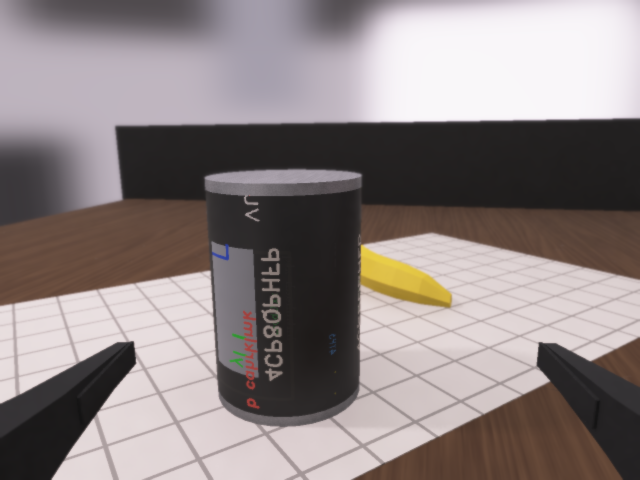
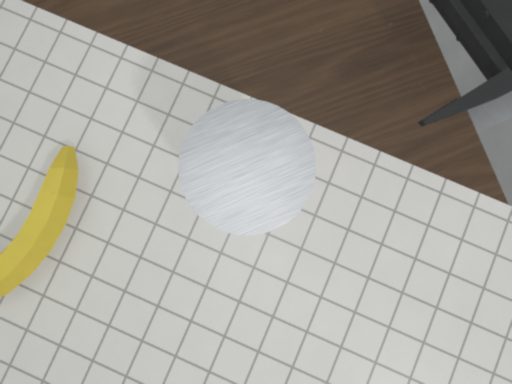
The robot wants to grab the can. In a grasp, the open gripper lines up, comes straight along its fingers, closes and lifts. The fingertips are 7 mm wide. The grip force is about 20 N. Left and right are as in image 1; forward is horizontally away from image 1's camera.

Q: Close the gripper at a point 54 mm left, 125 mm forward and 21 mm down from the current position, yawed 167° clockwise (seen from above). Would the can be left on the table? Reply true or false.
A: true
